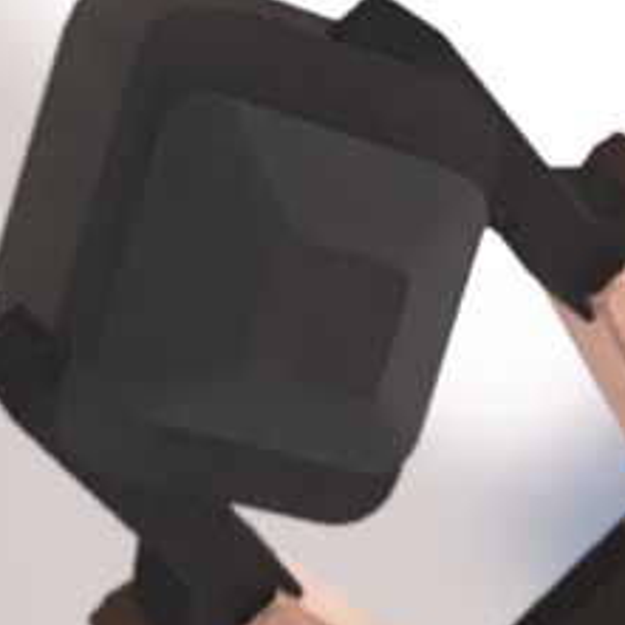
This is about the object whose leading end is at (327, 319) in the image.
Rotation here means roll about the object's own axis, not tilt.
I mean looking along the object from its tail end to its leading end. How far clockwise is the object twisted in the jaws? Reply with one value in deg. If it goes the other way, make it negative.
31
